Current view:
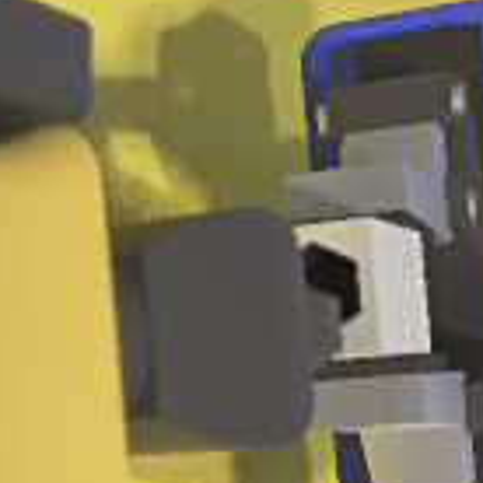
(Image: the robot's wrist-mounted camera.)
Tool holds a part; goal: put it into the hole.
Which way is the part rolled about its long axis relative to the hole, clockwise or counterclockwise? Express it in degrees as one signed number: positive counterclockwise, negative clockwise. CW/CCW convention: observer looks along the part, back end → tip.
0
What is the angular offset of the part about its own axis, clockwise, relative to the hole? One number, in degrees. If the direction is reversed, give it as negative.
0
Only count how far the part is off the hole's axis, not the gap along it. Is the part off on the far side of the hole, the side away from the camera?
No
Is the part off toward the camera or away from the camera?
toward the camera
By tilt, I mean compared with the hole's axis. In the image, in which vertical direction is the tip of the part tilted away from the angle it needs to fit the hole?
Up
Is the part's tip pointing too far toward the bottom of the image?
No
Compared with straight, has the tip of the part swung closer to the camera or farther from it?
closer
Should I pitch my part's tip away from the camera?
Yes.
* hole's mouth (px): (316, 291)
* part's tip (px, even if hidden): (299, 328)
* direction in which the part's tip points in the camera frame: [0.47, -0.03, 0.88]
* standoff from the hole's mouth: 6.4 mm
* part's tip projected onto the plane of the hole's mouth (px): (318, 328)
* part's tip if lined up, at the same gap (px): (296, 288)
